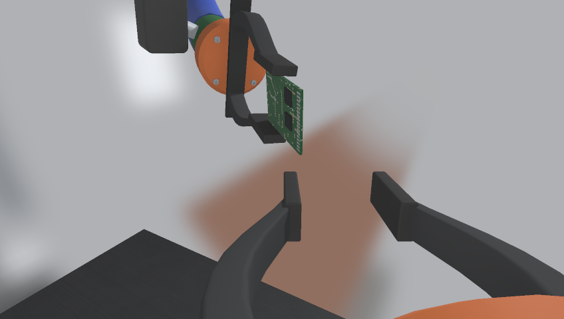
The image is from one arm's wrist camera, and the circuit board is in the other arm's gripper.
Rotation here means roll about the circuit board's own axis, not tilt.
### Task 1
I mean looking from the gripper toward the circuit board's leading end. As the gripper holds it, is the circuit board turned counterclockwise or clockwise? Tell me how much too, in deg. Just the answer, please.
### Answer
clockwise, 9 deg
